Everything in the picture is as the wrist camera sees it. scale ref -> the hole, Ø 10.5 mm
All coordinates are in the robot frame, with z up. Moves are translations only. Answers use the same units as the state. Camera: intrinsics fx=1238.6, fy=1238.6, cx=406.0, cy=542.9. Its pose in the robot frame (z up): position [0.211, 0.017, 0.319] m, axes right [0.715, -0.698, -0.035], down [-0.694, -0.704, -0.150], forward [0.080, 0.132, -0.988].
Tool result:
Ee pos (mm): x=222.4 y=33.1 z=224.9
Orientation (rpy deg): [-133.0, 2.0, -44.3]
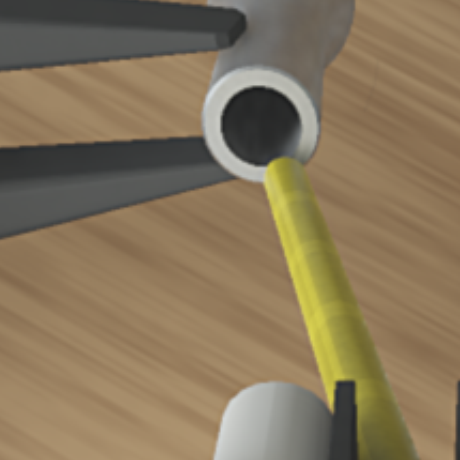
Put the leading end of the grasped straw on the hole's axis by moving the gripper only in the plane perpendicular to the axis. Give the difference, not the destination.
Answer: x=1.1 y=4.9 z=4.7
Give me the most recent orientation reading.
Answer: [-133.0, 2.0, -44.3]
